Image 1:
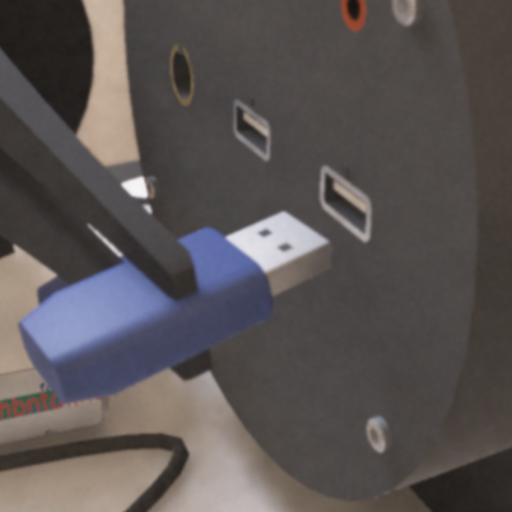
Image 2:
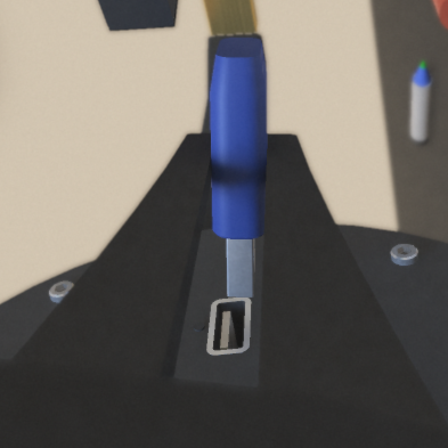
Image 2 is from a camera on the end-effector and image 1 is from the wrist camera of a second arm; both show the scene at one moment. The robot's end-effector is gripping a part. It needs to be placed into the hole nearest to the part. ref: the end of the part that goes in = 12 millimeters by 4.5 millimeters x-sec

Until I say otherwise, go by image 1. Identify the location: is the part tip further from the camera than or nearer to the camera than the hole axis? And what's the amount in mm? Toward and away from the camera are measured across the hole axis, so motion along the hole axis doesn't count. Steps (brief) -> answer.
Image 1: tip at [308, 238], hole at [344, 202]
Image 2: tip at [241, 279], hole at [229, 324]
Let g be the gap along the axis, d the offset away from image 1's camera, and s the offset downward in image 1
s ≈ 4.0 mm
In image 1 it looks 6.3 mm out along the axis: 0.88 g + 0.47 d - 0.01 s = 6.3
In image 2 it looks 6.9 mm out along the axis: 0.79 g - 0.57 d + 0.21 s = 6.9
Solving: g = 7.4 mm, d = -0.4 mm
Answer: 0.4 mm nearer
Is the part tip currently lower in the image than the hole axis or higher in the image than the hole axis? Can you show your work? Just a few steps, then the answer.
Tip at [308, 238], hole at [344, 202]
Gap along the axis ≈ 7.4 mm
Pushed straight in, it lands at [351, 228]
Its miss has a component of 26.7 px toward the bottom of the picture
Scale that way ≈ 6.63 px/mm
Offset = 26.7 / 6.63 = 4.0 mm
Answer: lower
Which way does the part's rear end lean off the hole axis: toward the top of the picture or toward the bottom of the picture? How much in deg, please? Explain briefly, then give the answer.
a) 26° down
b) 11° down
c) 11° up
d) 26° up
Tip at [308, 238]
30 mm back along its center line: [125, 323]
If it were straight, that would be at [112, 283]
The difference has a component of 41.6 px toward the bottom of the picture
At about 7.5 px/mm, that's 41.6 / 7.5 = 5.5 mm
Its rear end leans asin(5.5 / 30) = 11° that way, so its tip points toward the top of the picture
Answer: b
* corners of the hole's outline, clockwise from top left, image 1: [324, 171], [367, 203], [365, 236], [323, 201]
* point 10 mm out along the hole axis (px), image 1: [286, 215]
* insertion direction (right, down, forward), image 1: [0.88, -0.16, 0.45]
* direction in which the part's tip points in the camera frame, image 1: [0.81, -0.33, 0.48]
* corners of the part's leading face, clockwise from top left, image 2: [230, 262], [255, 263], [253, 298], [227, 297]
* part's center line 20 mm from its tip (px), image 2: [240, 173]
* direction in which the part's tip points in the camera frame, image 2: [0.02, 0.97, 0.23]
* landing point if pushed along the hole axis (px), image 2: [248, 314]
